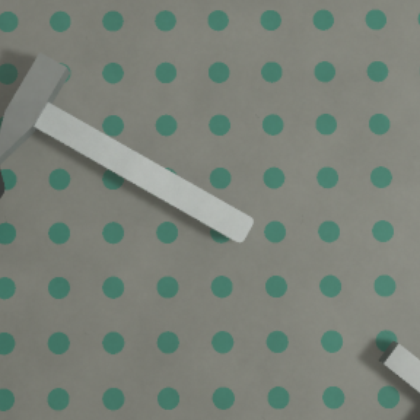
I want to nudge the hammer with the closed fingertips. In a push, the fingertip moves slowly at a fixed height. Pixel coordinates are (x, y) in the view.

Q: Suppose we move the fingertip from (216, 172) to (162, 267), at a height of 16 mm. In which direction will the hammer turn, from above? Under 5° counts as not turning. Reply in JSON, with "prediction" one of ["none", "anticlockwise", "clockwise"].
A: {"prediction": "clockwise"}
